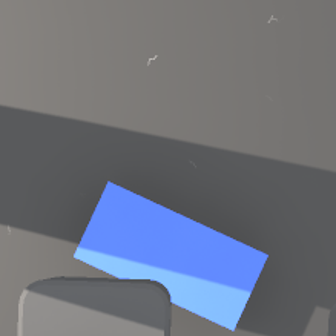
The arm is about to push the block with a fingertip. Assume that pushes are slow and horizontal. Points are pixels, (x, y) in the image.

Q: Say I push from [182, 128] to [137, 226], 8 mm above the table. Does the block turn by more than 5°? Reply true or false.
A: true
